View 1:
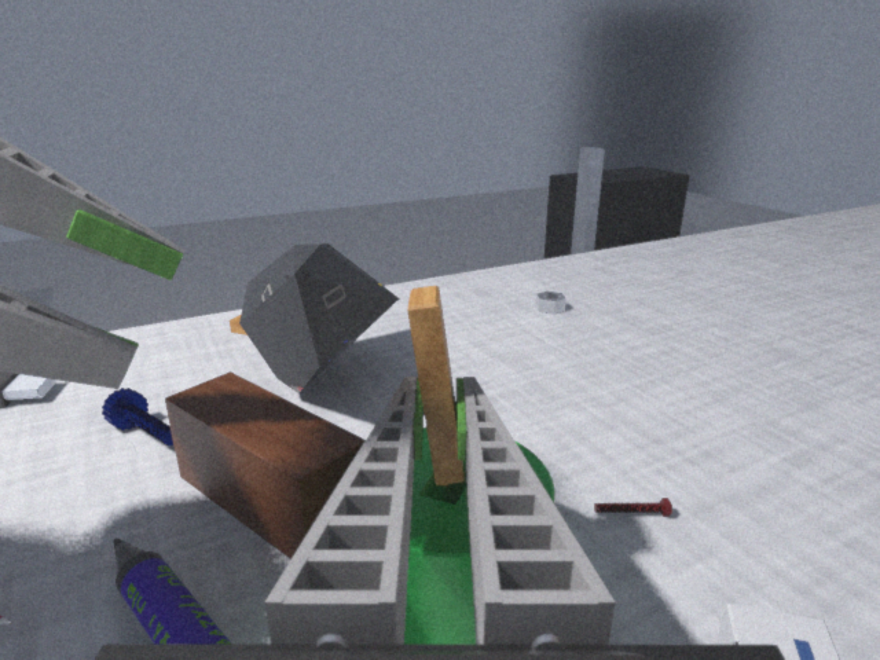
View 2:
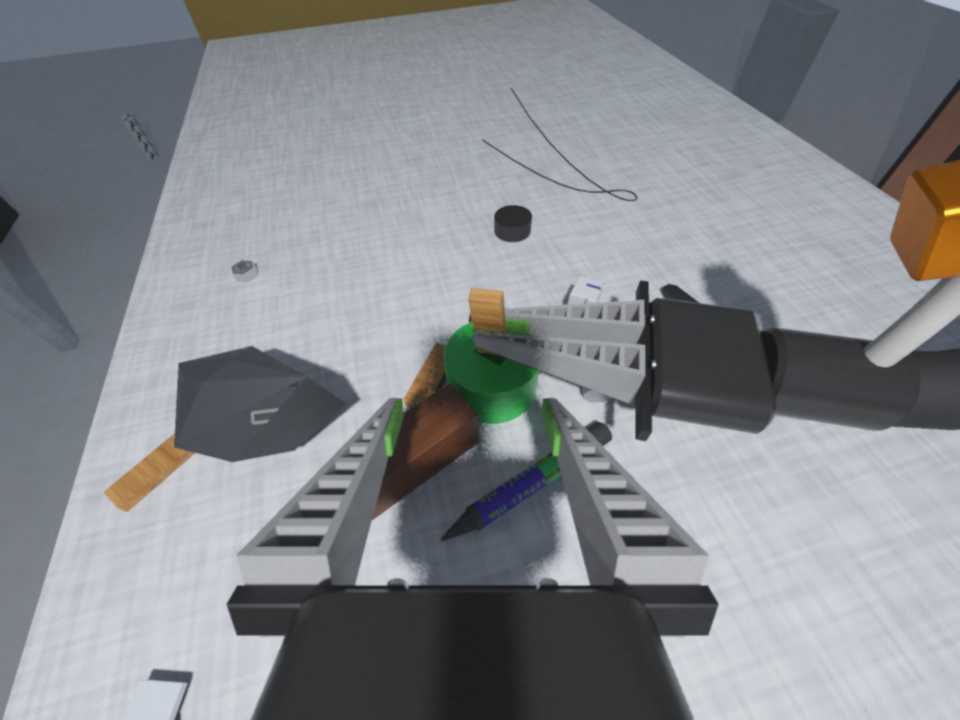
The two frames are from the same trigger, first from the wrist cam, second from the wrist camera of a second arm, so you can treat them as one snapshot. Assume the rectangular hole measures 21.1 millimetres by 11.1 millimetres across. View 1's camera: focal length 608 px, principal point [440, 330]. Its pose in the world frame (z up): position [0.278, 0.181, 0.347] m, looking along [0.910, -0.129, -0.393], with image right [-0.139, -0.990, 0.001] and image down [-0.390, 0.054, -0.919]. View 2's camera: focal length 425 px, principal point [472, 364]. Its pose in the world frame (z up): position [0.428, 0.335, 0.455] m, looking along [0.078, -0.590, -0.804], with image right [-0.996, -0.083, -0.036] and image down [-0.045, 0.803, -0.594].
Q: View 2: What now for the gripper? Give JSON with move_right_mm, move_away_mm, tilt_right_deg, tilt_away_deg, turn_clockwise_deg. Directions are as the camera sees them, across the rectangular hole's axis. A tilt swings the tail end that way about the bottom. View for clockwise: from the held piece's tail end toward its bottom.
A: {"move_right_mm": -0.8, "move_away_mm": 0.5, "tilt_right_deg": 4, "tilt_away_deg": 7, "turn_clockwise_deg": 22}
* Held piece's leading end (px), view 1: [450, 468]
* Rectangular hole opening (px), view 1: [450, 478]
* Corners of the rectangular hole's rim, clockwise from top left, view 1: [446, 457], [477, 464], [455, 502], [422, 494]
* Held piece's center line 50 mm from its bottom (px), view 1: [427, 323]
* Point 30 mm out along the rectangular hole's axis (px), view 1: [451, 398]
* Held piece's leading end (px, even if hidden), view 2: [492, 348]
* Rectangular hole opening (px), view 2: [491, 352]
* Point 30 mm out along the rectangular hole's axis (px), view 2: [491, 323]
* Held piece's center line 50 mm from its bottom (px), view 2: [486, 303]
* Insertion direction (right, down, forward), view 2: [0.04, 0.59, 0.80]
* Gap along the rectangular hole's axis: 4.7 mm
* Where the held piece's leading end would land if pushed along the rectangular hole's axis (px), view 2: [492, 353]
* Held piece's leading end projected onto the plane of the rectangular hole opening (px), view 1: [449, 480]
